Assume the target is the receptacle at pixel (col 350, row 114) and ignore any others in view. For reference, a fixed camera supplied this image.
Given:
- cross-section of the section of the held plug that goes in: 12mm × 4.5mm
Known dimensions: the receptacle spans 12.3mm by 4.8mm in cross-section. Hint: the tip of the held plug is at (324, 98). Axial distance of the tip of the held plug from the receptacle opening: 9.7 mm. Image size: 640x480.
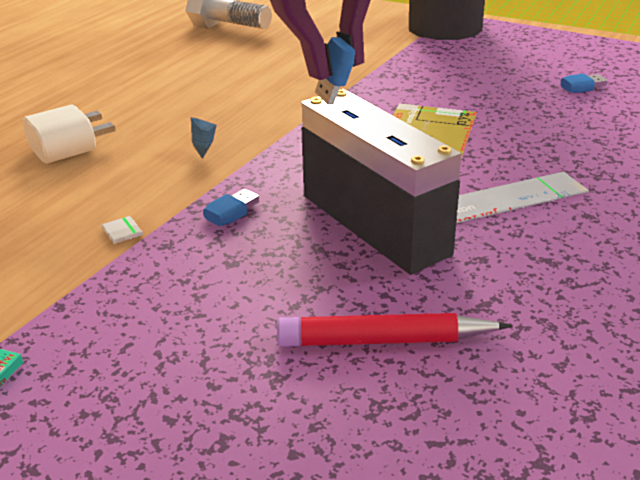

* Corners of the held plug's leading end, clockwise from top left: (314, 92), (321, 92), (334, 105), (327, 105)
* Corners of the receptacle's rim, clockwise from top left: (339, 111), (347, 109), (361, 117), (353, 119)
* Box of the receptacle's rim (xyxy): [339, 109, 361, 119]
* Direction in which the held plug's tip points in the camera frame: [-0.31, 0.76, 0.58]
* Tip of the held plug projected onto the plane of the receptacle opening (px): (324, 116)
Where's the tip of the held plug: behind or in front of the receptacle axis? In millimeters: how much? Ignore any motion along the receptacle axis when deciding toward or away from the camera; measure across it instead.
In front, 2.1 mm
